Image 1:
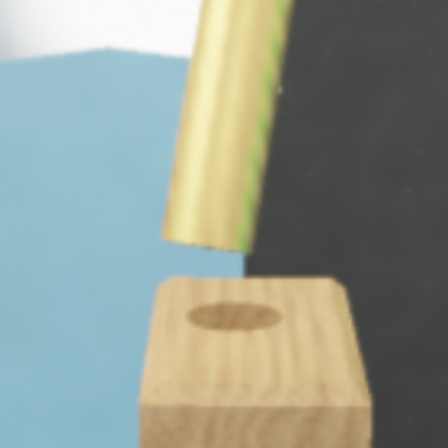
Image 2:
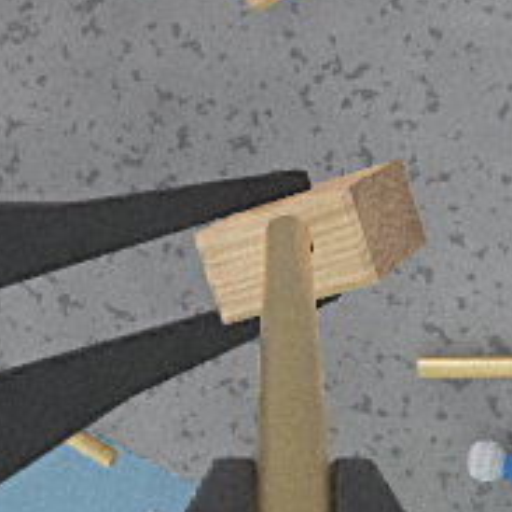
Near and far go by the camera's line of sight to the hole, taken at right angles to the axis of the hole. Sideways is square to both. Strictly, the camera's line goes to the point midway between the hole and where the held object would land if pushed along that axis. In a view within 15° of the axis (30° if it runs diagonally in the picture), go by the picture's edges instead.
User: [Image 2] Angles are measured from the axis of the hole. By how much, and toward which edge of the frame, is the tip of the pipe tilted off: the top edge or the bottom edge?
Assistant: 13° toward the top edge
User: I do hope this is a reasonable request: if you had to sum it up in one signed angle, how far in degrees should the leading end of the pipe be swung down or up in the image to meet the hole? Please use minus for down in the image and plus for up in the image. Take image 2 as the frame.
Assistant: -13°
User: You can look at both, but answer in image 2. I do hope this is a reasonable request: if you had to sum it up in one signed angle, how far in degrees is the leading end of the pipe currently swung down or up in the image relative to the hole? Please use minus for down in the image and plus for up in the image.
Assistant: +13°
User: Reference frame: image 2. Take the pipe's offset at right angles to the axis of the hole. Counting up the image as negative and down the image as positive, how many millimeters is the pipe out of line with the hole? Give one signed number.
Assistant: -2.2 mm
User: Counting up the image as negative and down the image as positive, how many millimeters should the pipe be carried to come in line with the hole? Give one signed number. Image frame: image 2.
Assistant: +2.2 mm
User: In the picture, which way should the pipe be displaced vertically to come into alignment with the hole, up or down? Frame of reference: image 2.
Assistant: Down
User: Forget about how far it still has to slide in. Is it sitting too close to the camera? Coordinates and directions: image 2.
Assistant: Yes
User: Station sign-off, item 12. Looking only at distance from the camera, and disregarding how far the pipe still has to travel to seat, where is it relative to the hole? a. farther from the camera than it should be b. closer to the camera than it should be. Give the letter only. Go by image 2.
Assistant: b
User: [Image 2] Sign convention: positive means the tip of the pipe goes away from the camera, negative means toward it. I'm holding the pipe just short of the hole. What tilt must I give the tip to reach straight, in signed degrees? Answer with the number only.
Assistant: -14
